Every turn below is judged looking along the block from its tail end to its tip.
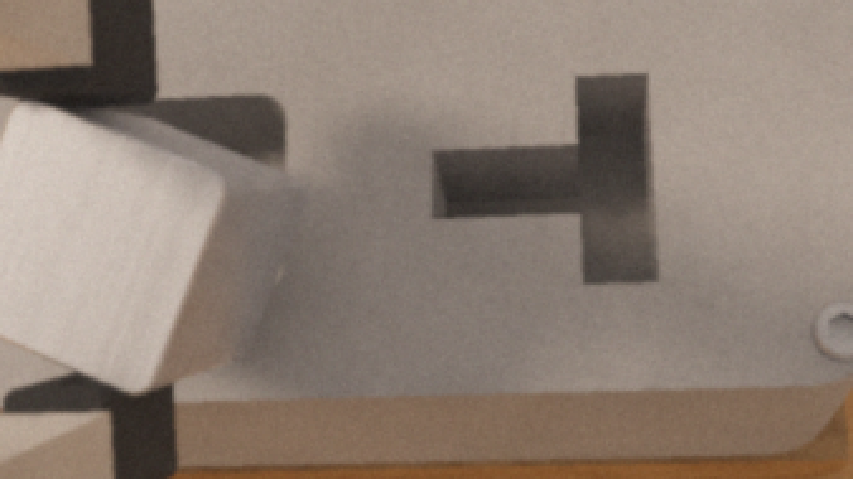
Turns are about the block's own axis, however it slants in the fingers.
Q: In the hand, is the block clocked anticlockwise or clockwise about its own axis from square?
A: Clockwise
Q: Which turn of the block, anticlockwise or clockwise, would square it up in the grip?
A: Anticlockwise
